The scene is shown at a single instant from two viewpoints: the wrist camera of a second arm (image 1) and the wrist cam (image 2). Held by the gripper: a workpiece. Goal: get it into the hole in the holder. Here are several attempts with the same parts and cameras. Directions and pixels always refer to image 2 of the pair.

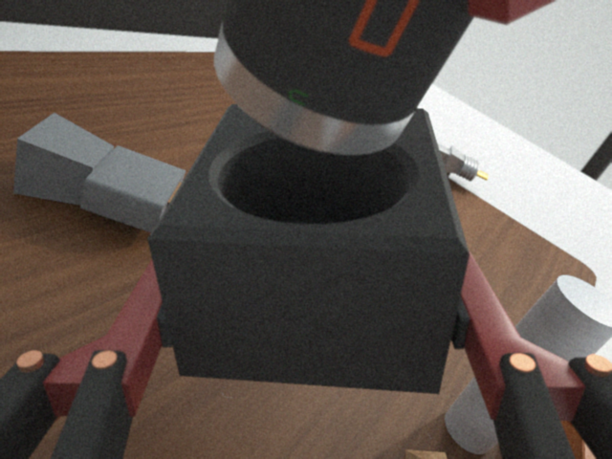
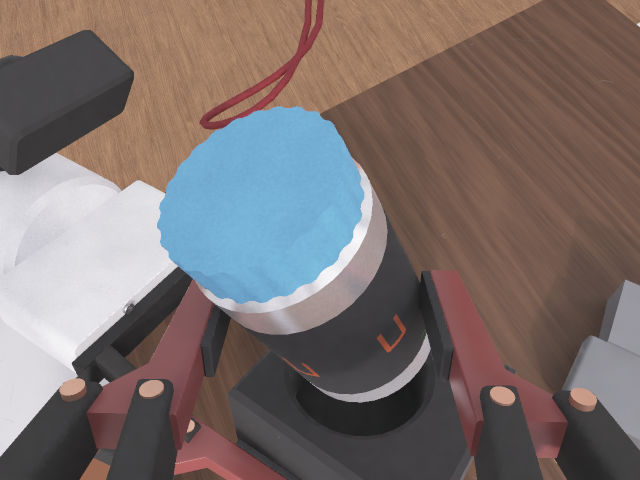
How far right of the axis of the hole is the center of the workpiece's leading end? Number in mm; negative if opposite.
1
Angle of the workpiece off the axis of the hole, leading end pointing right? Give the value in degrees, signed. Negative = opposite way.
20
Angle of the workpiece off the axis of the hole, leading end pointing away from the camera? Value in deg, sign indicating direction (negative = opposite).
15
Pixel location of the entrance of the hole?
(359, 366)

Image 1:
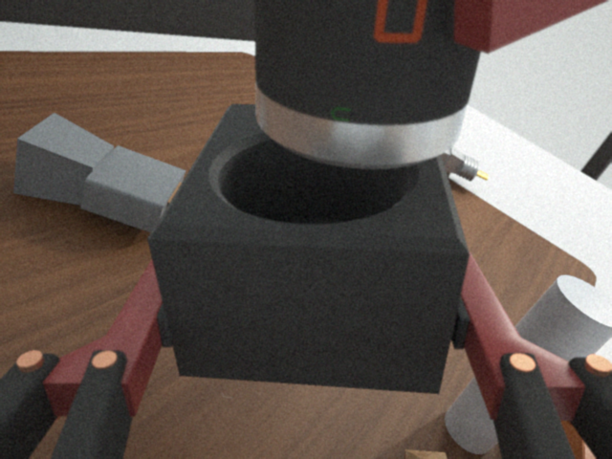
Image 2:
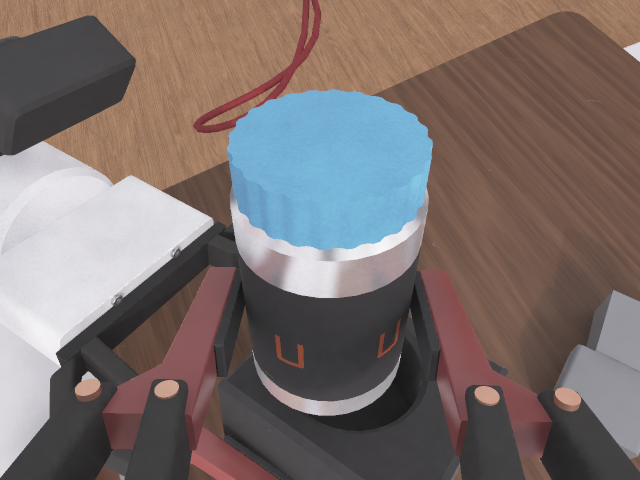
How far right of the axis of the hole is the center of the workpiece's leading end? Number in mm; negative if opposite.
-9
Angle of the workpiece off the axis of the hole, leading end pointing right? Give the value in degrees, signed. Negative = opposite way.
2
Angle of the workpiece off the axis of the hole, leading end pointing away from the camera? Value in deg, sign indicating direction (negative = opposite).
3
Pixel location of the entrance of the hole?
(352, 362)

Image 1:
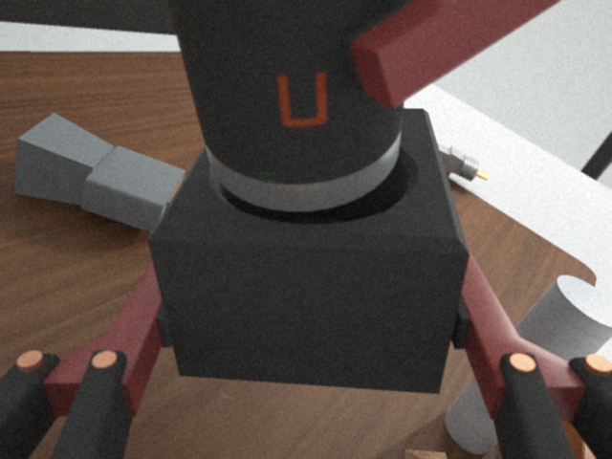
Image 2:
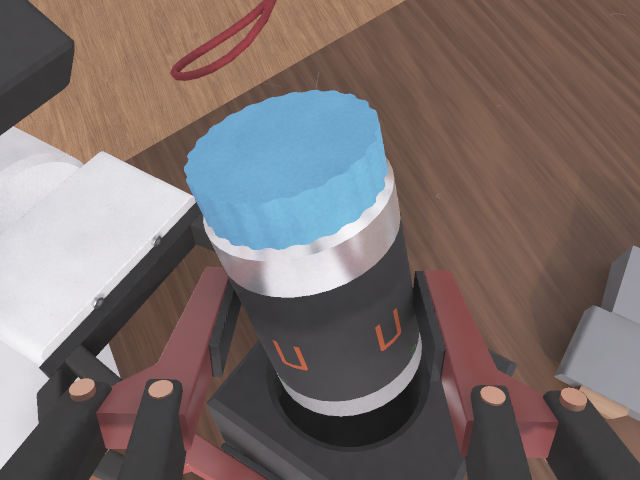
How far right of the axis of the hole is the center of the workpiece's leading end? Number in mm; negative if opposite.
0
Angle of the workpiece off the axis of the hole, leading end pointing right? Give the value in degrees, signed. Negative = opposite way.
13
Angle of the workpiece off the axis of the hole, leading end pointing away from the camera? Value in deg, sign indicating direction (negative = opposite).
-8
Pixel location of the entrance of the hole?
(347, 367)

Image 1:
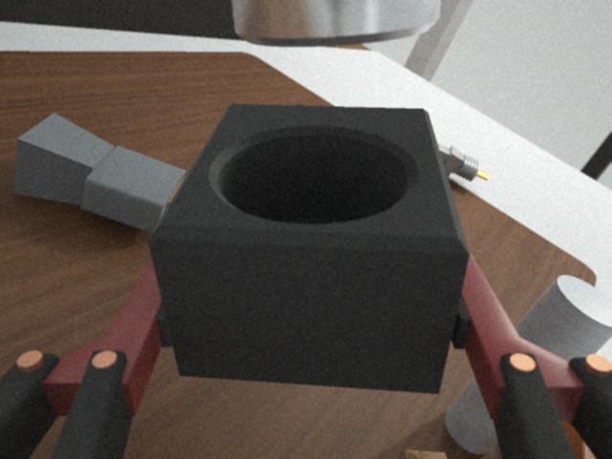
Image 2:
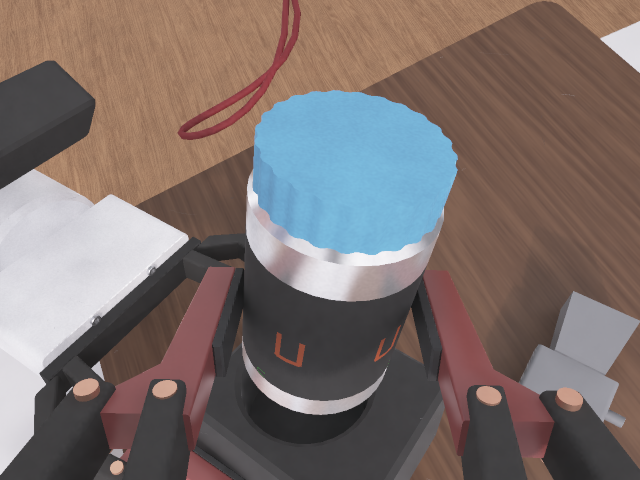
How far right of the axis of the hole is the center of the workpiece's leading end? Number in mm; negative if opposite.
3
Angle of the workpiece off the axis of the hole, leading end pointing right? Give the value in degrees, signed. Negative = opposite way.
-7
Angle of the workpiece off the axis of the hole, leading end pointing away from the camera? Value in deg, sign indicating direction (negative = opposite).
1
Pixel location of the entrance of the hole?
(305, 377)
